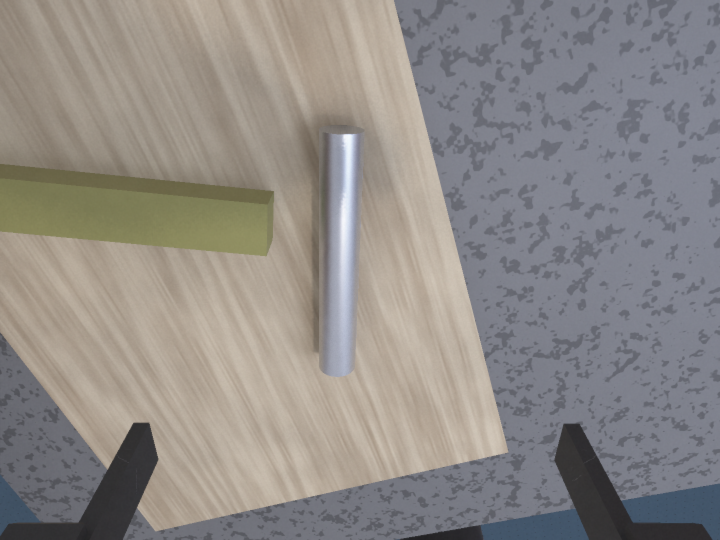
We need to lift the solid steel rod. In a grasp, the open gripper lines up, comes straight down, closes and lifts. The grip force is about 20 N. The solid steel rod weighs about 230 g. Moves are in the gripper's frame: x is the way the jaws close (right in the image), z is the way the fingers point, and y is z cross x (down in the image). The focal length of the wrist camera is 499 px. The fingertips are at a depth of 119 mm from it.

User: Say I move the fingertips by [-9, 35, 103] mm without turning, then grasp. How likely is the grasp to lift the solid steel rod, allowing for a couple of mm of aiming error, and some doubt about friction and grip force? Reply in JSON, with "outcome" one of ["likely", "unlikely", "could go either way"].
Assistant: {"outcome": "unlikely"}
